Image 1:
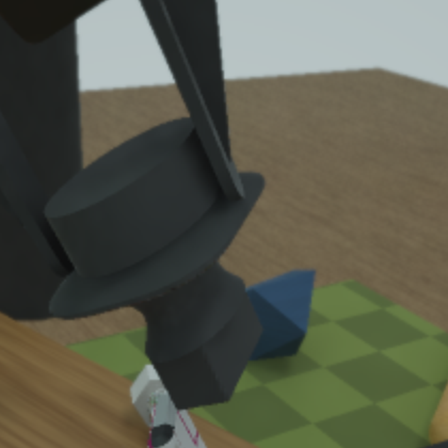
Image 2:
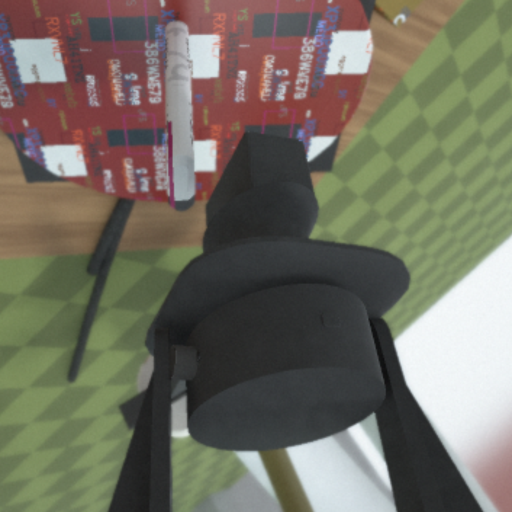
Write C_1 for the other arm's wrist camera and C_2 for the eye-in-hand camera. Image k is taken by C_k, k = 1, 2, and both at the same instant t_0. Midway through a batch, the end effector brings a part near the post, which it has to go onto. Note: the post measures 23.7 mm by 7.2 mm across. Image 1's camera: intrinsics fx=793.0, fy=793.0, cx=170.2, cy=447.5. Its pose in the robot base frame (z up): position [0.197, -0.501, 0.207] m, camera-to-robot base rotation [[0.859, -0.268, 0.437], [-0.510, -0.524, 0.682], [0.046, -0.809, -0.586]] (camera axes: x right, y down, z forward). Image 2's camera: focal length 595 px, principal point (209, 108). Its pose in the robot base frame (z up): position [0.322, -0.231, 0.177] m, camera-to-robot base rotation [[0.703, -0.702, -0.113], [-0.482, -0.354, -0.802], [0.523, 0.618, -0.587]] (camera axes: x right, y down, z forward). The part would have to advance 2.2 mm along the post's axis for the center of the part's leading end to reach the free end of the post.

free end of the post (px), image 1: (160, 414)
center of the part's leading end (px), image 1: (221, 369)
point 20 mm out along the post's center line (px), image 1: (123, 350)
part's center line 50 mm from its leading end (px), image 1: (131, 187)
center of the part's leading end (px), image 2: (251, 175)
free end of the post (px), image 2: (181, 189)
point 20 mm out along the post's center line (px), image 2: (183, 258)
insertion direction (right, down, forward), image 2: [-0.06, -0.72, 0.69]
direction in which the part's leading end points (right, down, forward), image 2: [-0.06, -0.72, 0.69]
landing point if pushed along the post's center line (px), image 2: (250, 168)
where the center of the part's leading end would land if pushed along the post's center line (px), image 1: (225, 376)
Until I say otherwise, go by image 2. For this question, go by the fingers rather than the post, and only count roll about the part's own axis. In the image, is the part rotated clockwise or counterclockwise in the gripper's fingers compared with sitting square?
clockwise
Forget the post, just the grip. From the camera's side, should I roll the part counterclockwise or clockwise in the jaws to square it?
counterclockwise
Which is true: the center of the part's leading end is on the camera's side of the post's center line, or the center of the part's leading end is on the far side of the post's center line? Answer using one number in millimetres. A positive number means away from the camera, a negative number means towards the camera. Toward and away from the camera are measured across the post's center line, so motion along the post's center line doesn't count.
-6
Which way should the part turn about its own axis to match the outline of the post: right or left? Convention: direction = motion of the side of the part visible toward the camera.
left
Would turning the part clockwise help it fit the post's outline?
No.
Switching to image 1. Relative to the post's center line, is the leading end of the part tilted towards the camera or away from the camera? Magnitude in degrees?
0°
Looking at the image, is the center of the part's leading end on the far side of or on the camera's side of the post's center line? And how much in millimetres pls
far side, 2 mm
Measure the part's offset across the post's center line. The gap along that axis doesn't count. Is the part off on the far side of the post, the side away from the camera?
Yes
